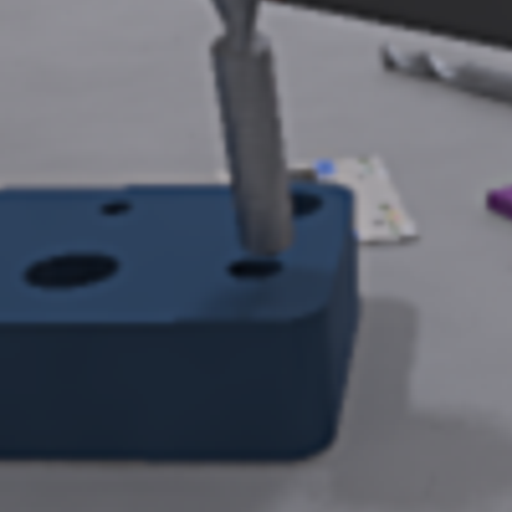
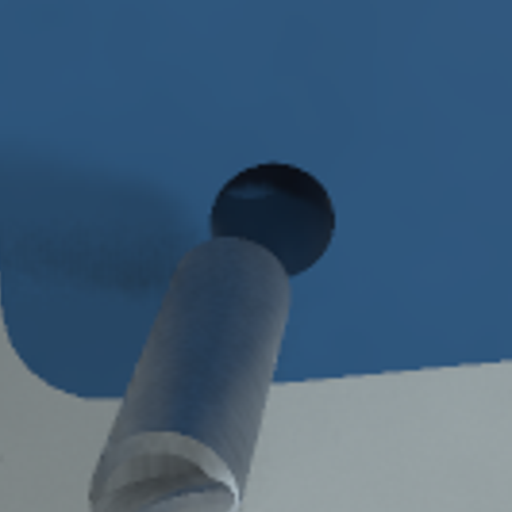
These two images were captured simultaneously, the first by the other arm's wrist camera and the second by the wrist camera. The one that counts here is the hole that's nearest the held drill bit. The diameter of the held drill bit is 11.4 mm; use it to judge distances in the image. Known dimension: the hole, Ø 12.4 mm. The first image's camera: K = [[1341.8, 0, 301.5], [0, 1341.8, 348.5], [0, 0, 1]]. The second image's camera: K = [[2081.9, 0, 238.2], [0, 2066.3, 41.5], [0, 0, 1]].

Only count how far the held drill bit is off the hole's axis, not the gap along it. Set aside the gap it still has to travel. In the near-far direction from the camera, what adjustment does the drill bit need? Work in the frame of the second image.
Move it nearer the camera.
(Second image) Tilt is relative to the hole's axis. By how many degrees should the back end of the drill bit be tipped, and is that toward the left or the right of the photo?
11°, toward the right.
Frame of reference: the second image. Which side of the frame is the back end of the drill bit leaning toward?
Left
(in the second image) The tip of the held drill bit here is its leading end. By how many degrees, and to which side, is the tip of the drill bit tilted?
11° to the right
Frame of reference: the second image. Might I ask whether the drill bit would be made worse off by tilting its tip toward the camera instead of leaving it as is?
No
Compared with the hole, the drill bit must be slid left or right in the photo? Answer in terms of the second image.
Right
